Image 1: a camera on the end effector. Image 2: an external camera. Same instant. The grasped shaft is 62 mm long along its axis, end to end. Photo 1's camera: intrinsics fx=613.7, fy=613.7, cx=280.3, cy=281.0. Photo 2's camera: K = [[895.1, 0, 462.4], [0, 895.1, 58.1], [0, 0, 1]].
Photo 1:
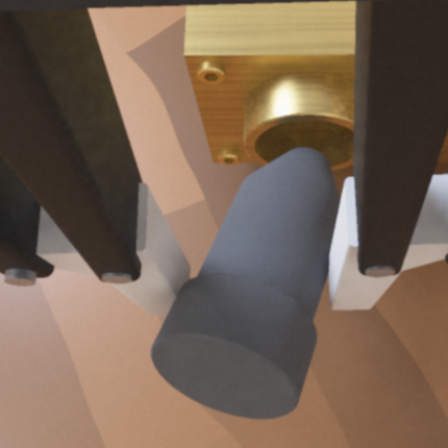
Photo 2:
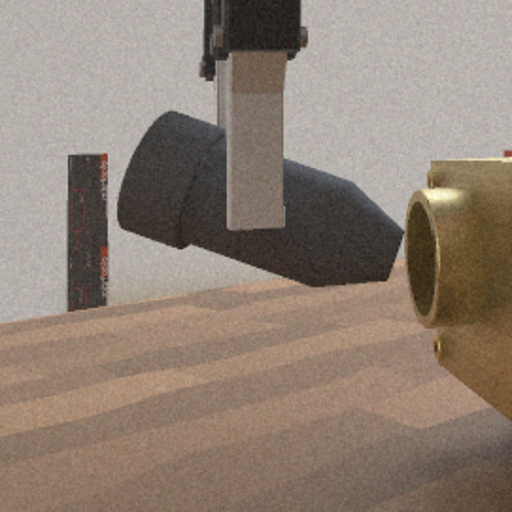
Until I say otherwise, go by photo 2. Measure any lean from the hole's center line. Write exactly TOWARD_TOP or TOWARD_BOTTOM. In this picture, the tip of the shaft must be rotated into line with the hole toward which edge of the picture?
TOWARD_TOP
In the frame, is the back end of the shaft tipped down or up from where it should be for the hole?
up
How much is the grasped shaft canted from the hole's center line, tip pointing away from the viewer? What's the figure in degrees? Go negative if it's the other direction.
-14.5
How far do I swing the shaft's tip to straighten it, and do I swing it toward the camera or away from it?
14.5°, away from the camera
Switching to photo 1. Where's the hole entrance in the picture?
(307, 147)
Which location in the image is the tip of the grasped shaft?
(307, 166)
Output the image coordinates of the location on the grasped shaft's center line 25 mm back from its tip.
(279, 239)
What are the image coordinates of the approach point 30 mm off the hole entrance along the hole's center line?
(308, 260)
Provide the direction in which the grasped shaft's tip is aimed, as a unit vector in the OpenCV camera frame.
[0.28, -0.76, 0.58]
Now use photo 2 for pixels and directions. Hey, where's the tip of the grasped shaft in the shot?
(395, 256)
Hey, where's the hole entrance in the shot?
(420, 258)
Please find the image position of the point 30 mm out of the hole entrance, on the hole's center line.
(292, 268)
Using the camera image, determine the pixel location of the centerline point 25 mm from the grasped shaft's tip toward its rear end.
(296, 221)
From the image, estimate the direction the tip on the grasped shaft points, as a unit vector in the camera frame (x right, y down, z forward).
[0.95, 0.32, -0.03]
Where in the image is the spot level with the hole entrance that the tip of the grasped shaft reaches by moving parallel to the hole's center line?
(420, 254)
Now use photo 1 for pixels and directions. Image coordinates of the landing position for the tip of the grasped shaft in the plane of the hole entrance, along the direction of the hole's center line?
(307, 145)
